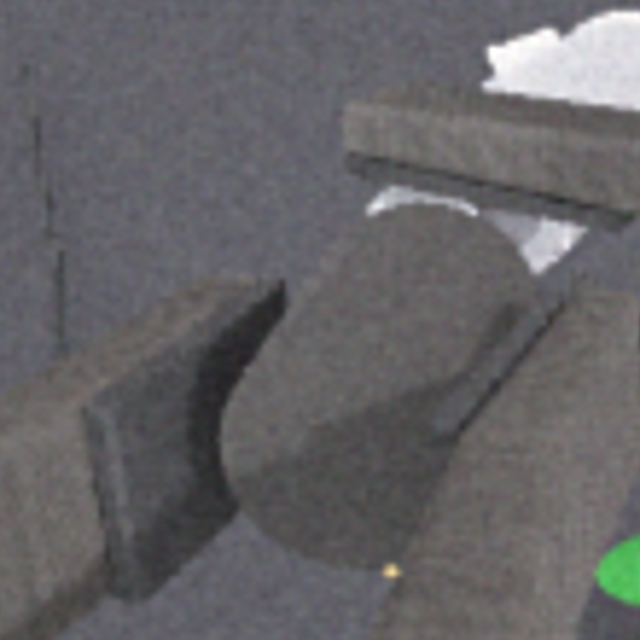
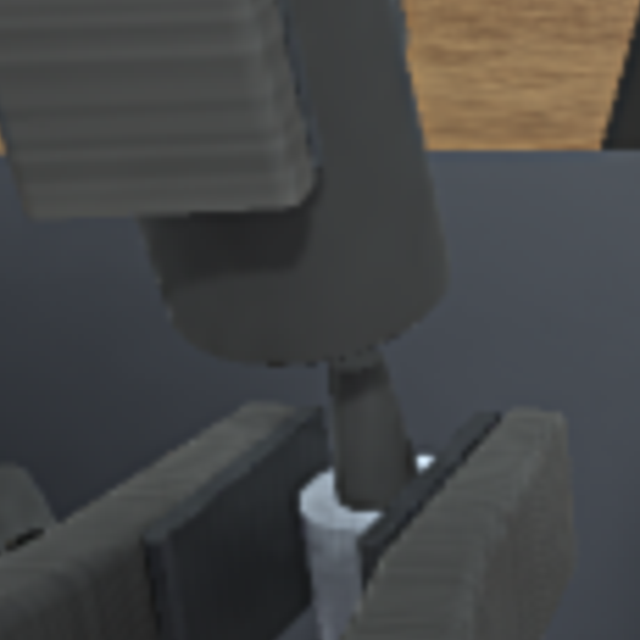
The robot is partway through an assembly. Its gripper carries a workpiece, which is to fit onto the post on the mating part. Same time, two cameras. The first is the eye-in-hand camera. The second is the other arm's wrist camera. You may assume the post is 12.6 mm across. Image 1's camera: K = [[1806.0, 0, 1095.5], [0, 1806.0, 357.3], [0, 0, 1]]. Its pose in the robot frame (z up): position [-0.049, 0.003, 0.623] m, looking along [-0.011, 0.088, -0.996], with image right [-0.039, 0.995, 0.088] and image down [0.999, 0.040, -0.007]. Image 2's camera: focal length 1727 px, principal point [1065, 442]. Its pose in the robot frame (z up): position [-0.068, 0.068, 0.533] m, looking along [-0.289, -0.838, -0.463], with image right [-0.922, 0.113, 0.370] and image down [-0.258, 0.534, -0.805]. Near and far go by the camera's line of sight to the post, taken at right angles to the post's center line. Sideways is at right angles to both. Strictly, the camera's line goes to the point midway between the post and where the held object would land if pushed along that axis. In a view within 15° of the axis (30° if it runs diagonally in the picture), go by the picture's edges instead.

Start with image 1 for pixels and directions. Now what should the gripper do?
Swing the workpiece's back end 11° left, pivoting on its leading end. Move the workpiece 7.1 mm left. Then push it straight on.
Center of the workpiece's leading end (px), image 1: [430, 304]
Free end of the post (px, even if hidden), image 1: [382, 273]
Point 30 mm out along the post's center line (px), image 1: [225, 393]
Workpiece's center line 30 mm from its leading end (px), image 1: [366, 442]
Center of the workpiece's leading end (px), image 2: [314, 288]
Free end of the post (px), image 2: [356, 358]
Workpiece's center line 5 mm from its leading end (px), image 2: [296, 224]
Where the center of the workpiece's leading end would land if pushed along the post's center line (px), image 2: [336, 403]
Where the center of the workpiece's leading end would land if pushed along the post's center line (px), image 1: [464, 274]
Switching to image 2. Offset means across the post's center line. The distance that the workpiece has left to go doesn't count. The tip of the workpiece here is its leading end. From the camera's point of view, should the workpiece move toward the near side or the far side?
Toward the far side.
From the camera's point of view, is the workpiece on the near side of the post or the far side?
The near side.
